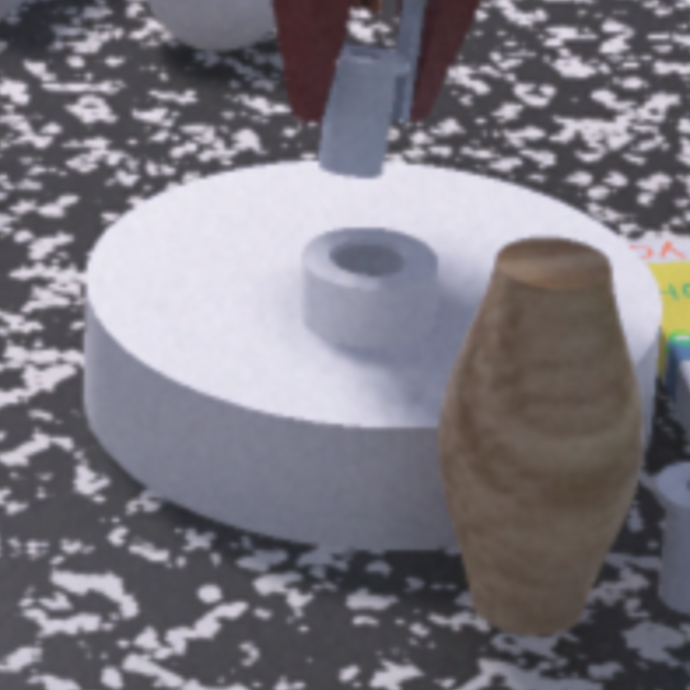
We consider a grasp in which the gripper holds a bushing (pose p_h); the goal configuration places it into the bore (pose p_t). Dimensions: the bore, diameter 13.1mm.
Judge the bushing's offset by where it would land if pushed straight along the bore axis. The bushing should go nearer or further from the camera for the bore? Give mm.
Nearer, 5.1 mm.

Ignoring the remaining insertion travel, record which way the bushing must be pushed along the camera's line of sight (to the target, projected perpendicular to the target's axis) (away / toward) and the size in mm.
Toward, 5.1 mm

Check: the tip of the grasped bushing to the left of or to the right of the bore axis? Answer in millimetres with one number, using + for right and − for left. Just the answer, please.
-4.3

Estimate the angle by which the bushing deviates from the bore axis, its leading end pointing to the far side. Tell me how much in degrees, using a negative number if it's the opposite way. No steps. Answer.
-12

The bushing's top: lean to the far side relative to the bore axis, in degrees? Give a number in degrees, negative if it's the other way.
12

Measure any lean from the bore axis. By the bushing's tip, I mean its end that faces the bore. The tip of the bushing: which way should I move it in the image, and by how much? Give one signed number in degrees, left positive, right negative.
-5°

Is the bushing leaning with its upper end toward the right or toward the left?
Its upper end is leaning toward the right.
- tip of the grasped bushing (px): [350, 169]
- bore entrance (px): [370, 257]
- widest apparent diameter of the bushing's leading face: 65 px
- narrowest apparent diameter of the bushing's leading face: 15 px
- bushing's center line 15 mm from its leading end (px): [361, 88]
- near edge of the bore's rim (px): [369, 274]
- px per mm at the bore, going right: 5.6
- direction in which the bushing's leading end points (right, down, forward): [-0.12, 0.98, 0.16]
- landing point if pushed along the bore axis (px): [346, 243]
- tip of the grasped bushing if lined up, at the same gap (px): [374, 183]
